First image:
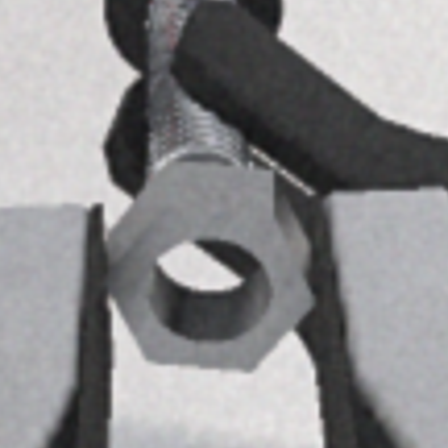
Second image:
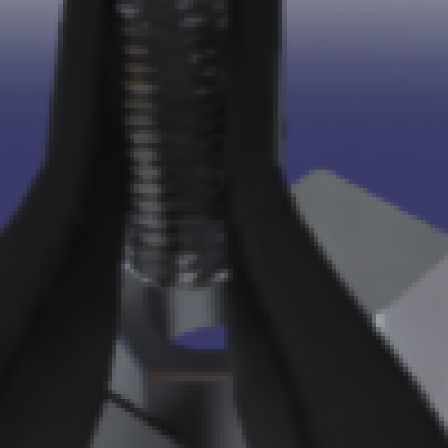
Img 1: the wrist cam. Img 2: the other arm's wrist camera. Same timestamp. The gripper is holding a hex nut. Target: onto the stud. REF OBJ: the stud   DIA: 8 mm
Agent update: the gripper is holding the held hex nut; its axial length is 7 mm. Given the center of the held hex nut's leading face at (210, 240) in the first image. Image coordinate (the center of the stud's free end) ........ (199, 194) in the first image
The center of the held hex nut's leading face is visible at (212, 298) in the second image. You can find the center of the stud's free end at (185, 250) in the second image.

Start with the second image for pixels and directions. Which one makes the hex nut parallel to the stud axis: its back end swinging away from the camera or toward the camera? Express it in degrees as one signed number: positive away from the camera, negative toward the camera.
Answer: -2
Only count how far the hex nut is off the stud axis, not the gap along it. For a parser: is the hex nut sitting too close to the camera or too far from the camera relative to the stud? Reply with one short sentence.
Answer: It is too close to the camera.
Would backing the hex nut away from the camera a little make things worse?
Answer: No
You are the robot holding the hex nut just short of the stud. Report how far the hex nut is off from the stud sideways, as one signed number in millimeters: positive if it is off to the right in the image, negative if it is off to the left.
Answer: +1.6 mm
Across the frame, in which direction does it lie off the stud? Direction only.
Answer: right
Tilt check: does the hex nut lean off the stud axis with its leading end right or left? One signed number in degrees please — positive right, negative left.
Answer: -1
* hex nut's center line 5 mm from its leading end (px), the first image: (209, 277)
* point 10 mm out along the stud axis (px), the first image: (202, 269)
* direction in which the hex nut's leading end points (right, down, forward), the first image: [0.01, -0.47, 0.88]
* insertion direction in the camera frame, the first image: [-0.03, -0.48, 0.88]
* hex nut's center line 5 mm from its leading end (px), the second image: (215, 355)
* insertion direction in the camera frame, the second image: [0.00, -0.85, -0.53]
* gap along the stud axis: 1.9 mm
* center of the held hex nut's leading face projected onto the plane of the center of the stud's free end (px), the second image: (211, 275)
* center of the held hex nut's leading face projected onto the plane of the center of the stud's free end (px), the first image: (210, 226)
